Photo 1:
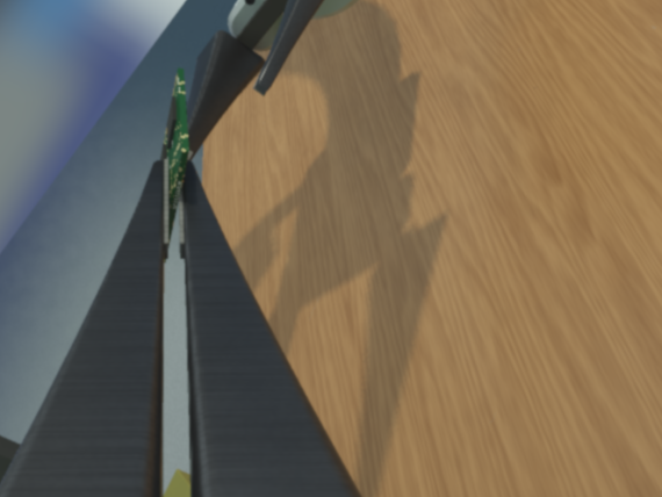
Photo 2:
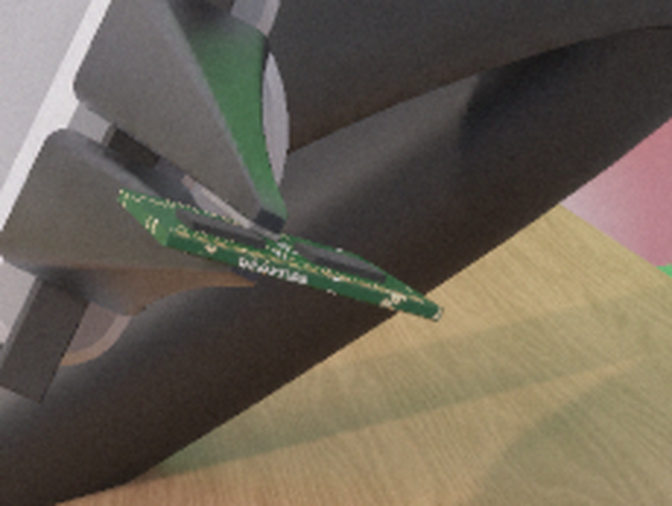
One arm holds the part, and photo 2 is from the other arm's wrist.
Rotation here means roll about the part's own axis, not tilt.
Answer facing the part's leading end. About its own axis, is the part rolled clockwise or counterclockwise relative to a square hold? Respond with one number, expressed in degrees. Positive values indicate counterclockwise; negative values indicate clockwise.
10

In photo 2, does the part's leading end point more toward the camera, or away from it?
Toward

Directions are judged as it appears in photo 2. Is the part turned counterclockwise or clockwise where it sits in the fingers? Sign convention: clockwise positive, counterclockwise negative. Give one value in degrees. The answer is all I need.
-10
